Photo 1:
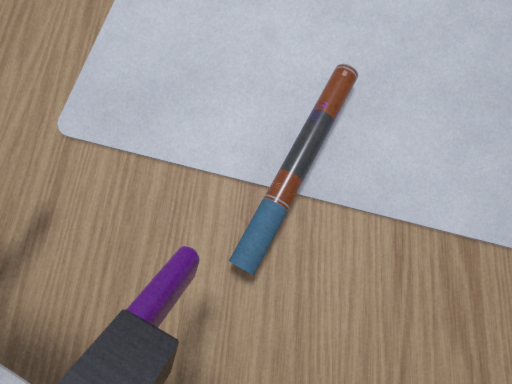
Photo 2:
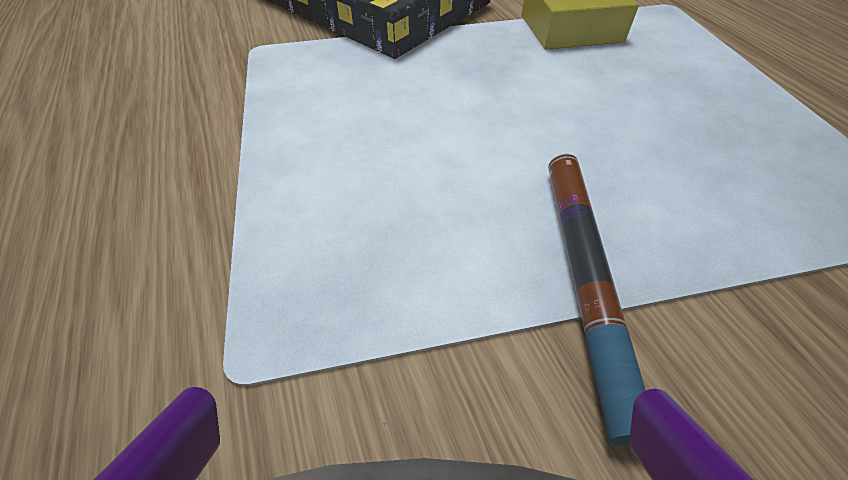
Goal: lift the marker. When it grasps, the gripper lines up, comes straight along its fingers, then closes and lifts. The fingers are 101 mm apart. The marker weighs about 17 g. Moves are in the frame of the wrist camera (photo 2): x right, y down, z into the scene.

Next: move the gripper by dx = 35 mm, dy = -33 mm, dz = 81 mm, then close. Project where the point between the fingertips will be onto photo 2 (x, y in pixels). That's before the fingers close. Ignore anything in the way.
(503, 266)

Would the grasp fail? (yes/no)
no

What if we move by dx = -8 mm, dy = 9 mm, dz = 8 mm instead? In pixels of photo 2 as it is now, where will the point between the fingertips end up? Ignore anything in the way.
(392, 441)

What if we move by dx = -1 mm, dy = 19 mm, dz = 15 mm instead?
(420, 463)

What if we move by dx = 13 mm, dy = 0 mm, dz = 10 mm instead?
(472, 402)

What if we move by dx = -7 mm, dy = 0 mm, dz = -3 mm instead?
(395, 424)
